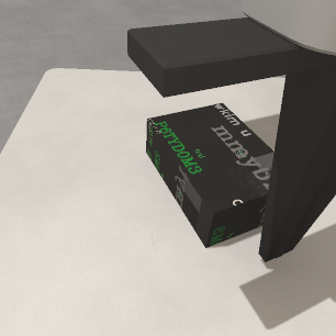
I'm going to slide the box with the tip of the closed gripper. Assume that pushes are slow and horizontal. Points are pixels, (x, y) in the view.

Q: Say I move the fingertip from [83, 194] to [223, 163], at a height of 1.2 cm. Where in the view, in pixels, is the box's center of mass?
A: [215, 164]

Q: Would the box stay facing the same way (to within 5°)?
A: Yes.
